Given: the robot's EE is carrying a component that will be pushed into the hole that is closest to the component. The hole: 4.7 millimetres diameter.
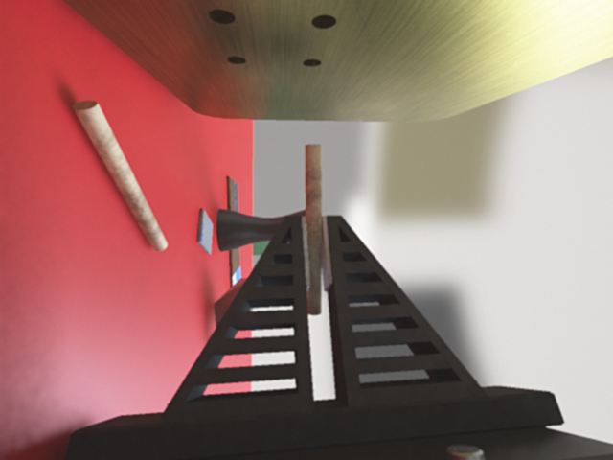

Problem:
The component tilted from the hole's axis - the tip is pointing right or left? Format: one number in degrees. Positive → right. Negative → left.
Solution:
-0.3
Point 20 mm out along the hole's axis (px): (312, 144)
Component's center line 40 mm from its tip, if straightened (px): (313, 292)
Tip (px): (313, 145)
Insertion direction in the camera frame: [0.00, -0.99, -0.17]
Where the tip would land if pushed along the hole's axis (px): (313, 59)
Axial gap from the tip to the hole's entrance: 20.4 mm
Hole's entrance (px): (311, 63)
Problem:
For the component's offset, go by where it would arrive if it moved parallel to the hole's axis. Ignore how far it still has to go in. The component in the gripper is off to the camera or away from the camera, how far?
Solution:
To the camera, 2.2 mm.
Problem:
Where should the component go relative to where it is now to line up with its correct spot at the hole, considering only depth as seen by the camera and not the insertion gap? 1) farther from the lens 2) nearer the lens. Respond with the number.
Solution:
1
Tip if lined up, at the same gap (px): (312, 146)
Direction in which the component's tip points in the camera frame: [-0.01, -0.99, -0.17]
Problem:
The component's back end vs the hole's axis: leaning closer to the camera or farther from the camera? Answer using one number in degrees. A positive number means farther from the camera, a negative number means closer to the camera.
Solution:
0.0
